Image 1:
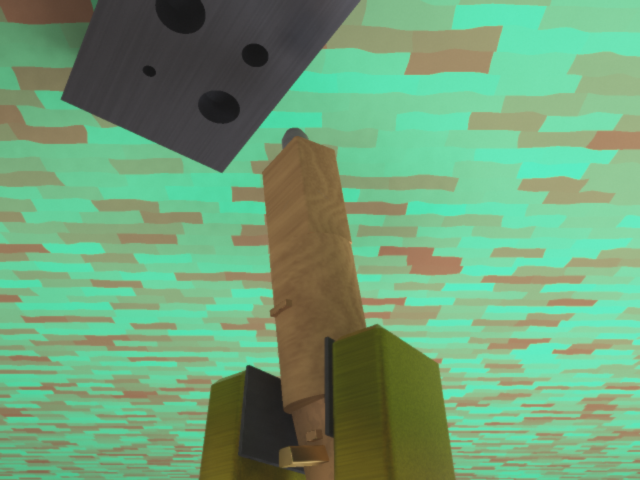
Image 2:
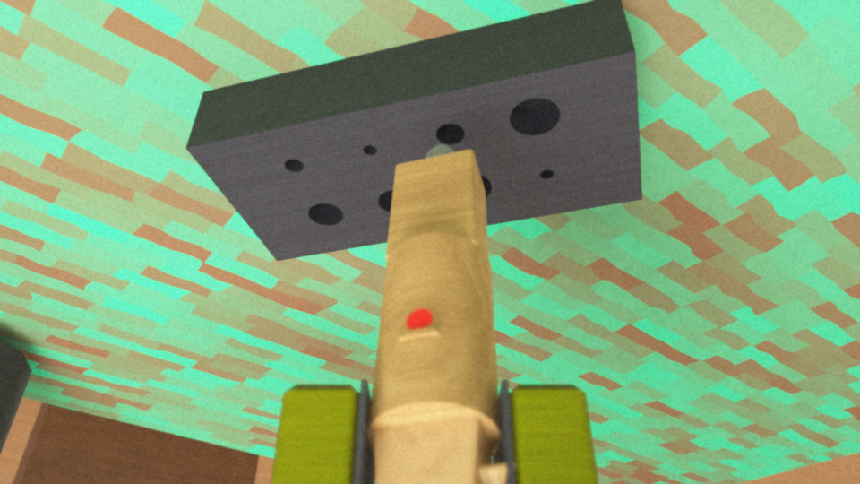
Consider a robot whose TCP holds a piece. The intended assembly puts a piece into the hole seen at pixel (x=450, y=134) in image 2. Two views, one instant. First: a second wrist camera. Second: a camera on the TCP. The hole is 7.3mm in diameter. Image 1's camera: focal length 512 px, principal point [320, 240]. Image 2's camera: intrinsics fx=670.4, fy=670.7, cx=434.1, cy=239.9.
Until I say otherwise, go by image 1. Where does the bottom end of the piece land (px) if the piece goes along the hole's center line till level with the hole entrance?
[296, 85]
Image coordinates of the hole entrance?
[255, 55]
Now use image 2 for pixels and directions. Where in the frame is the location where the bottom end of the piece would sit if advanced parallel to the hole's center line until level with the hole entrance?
[441, 90]
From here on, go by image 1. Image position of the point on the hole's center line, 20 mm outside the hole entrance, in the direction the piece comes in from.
[248, 103]
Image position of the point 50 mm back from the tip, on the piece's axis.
[318, 312]
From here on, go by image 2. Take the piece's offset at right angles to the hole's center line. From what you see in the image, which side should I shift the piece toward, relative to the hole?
The right
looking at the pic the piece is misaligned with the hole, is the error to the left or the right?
to the left
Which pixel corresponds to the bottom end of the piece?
[441, 153]
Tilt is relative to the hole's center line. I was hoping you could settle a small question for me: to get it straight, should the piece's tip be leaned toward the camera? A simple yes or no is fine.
Yes
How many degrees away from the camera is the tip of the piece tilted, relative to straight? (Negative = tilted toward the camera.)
10°
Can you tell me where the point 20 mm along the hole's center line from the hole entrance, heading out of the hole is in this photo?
[451, 194]
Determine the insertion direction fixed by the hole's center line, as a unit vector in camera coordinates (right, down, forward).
[0.00, -0.80, 0.60]
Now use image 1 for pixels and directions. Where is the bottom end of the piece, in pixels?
[293, 133]
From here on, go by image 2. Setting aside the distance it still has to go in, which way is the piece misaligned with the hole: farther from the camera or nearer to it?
Nearer
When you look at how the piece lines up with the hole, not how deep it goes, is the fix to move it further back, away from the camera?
Yes
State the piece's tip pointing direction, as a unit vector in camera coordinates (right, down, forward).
[0.02, -0.68, 0.73]
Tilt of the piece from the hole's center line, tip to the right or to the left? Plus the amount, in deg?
right, 1°
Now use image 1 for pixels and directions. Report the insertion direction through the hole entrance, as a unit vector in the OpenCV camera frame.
[0.00, -0.80, 0.60]
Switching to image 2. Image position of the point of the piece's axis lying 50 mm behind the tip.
[436, 333]
